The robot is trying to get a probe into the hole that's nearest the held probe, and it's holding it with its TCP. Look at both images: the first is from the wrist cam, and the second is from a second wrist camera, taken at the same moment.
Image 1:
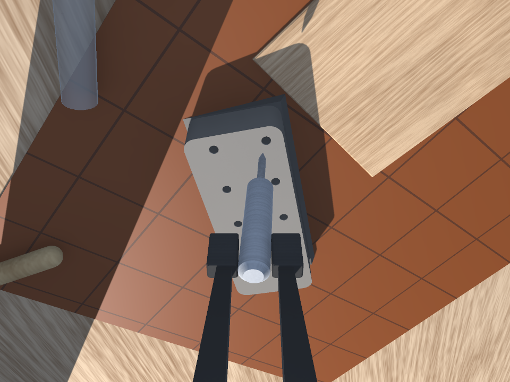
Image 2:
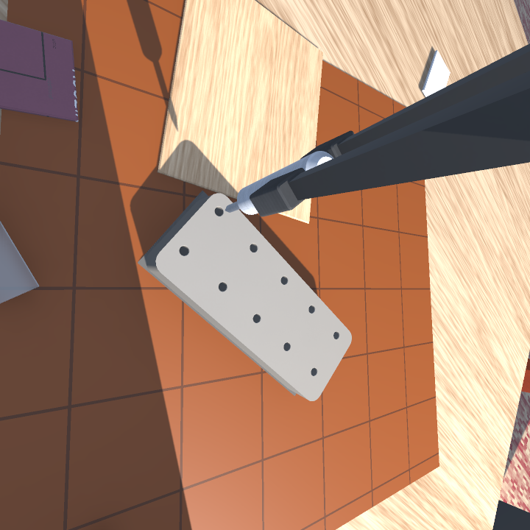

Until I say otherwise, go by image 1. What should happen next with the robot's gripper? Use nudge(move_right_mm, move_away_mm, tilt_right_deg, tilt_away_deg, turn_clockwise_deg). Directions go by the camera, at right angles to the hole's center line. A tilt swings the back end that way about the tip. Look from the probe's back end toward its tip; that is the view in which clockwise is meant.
nudge(1.8, 0.2, 3, 3, 0)
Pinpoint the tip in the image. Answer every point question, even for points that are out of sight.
(262, 153)
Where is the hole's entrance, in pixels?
(266, 140)
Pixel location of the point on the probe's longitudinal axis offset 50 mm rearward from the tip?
(257, 226)
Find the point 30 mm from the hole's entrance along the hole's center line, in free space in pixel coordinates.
(267, 180)
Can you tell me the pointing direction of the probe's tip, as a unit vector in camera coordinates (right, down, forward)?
[0.05, -0.60, 0.80]
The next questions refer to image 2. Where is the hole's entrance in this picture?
(219, 211)
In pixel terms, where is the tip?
(225, 210)
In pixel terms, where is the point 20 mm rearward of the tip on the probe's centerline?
(243, 203)
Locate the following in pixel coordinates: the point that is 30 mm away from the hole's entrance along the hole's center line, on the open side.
(249, 202)
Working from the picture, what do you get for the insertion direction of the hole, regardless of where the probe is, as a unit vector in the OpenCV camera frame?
[-0.52, -0.02, 0.85]
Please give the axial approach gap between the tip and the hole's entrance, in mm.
10.5 mm
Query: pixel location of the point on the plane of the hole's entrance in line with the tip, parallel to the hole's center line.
(216, 213)
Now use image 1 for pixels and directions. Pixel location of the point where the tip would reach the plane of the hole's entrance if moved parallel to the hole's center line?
(262, 140)
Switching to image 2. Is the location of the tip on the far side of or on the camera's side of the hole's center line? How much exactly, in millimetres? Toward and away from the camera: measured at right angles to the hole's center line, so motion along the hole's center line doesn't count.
camera's side, 1.8 mm
